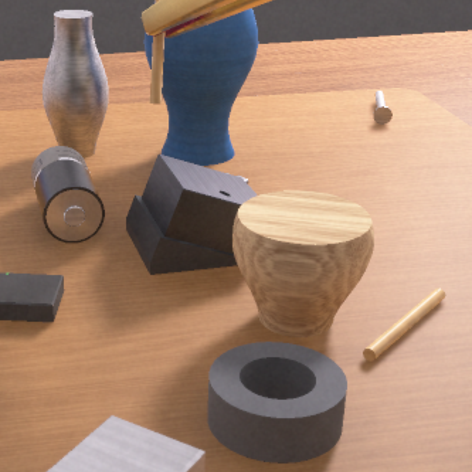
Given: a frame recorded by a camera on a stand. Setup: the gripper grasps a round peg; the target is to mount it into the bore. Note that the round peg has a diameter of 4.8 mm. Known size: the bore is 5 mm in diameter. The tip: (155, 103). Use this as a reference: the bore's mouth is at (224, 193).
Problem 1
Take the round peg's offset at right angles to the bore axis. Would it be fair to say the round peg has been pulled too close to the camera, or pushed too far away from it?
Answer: pushed

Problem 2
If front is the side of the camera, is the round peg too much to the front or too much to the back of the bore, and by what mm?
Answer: Too much to the back, 20.7 mm.

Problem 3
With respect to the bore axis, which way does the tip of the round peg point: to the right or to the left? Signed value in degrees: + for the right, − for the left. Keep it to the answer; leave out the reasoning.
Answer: 18

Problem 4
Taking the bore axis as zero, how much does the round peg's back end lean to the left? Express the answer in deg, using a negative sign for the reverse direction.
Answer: 18

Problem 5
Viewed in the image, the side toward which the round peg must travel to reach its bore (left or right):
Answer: Right

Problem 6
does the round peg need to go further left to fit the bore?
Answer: no

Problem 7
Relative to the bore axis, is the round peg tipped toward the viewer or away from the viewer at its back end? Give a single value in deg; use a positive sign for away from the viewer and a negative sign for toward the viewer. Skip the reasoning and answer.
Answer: 10

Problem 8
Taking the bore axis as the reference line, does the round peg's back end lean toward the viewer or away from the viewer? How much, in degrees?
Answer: away, 10 deg

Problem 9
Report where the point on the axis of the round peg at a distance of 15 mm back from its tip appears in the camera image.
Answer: (157, 67)

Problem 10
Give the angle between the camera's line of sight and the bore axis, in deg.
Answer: 75 deg

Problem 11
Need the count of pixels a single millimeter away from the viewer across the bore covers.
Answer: 0.7

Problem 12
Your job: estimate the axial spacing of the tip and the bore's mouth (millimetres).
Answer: 19.0 mm

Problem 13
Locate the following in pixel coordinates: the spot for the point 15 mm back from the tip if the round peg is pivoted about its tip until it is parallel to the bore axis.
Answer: (168, 69)

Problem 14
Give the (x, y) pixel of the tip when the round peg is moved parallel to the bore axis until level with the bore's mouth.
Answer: (139, 145)

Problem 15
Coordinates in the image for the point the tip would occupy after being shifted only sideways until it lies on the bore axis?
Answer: (243, 150)

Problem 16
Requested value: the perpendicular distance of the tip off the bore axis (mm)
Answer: 45.0 mm
